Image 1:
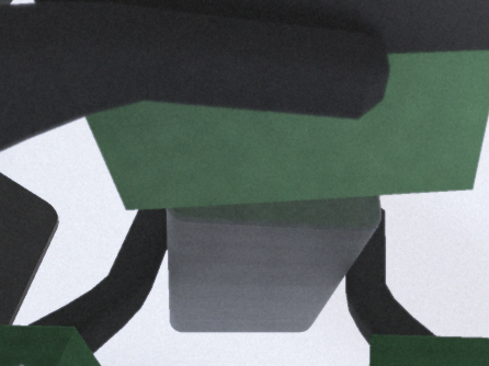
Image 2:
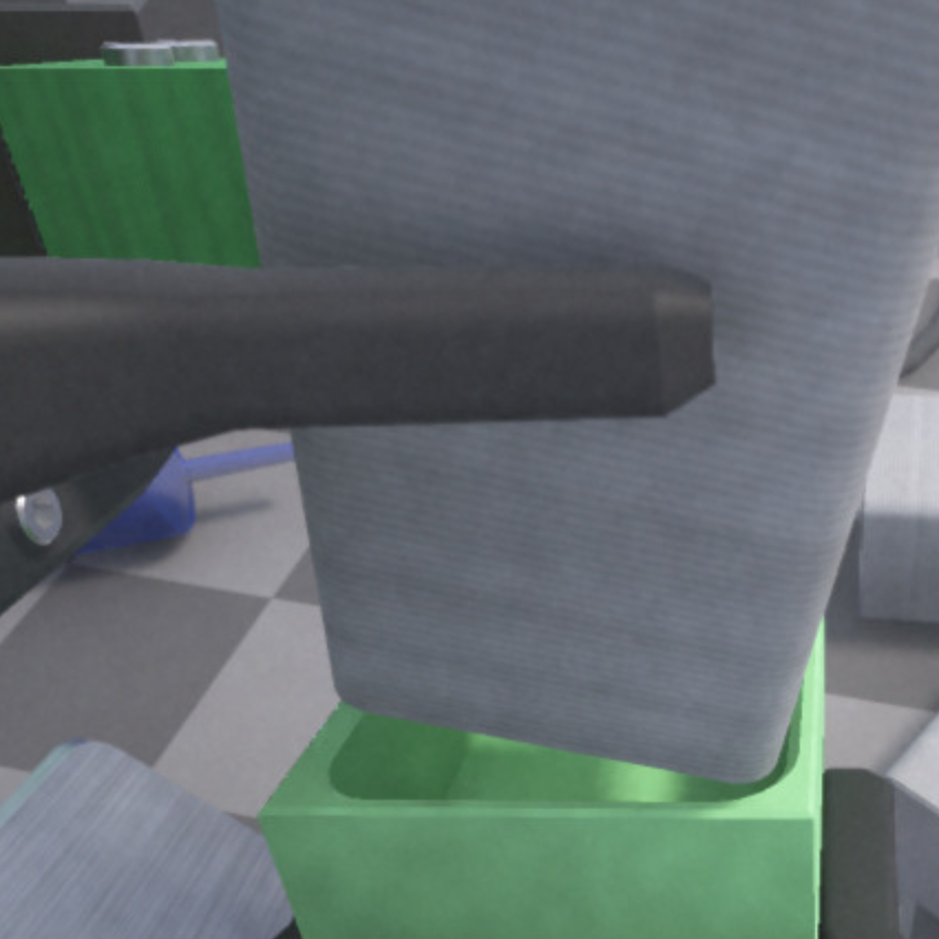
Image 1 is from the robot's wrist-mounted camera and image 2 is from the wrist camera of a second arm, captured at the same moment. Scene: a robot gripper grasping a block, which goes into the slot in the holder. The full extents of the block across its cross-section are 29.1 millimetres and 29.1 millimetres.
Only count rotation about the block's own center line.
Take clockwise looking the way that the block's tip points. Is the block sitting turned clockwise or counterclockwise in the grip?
clockwise

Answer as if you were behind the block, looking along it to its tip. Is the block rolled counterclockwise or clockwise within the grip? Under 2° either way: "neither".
clockwise

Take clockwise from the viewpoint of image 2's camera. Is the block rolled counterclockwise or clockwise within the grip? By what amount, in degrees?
6.5° clockwise

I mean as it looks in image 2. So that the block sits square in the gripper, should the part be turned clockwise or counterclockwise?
counterclockwise
